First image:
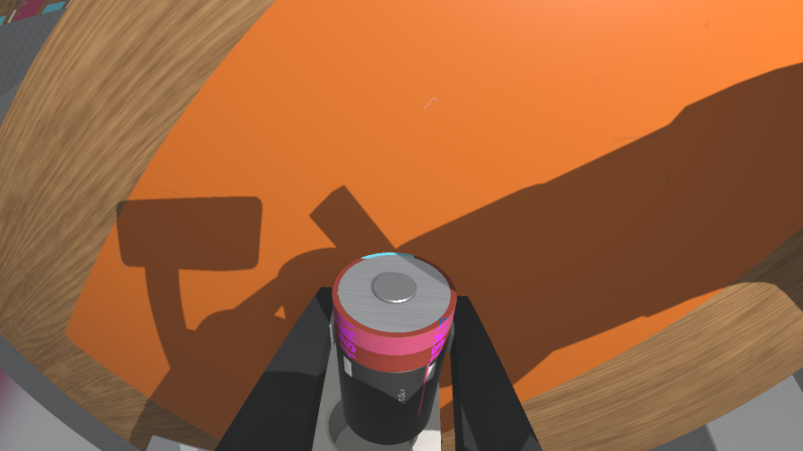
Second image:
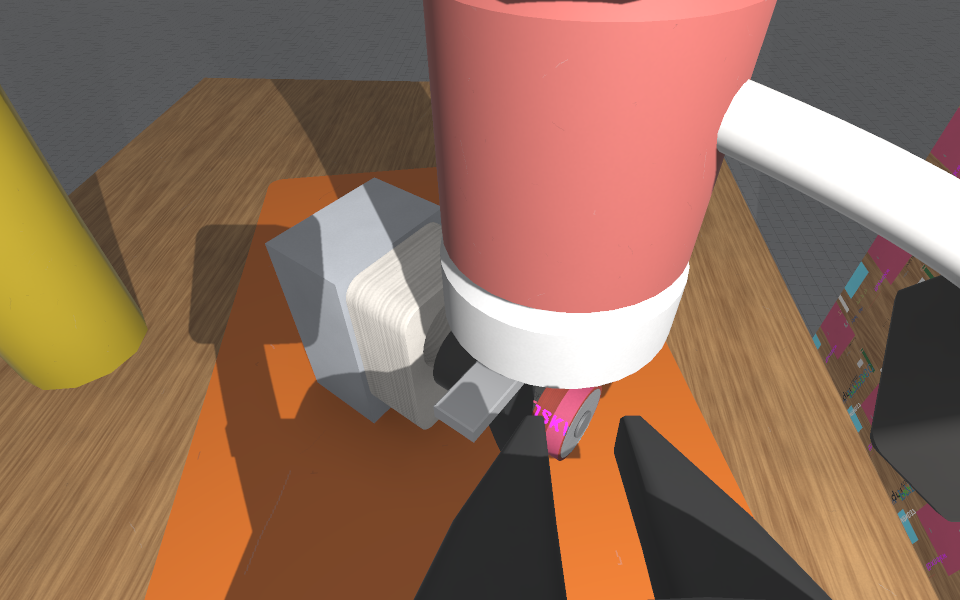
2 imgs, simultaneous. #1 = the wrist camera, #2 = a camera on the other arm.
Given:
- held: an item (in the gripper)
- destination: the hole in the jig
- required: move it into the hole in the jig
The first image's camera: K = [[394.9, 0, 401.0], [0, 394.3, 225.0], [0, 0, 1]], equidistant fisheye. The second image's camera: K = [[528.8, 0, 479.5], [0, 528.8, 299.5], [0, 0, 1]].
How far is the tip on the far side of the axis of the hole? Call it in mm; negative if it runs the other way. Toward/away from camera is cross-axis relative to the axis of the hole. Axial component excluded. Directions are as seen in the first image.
+3.4
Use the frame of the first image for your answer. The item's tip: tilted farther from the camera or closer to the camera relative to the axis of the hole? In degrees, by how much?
0°
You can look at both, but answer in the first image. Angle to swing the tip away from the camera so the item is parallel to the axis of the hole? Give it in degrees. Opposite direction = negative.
0
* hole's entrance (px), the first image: [372, 422]
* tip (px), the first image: [387, 406]
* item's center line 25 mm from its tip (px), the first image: [389, 369]
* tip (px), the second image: [457, 351]
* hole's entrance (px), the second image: [450, 330]
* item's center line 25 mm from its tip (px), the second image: [504, 378]
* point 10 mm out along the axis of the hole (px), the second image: [468, 340]
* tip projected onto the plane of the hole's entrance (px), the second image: [443, 343]
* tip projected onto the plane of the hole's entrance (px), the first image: [386, 416]
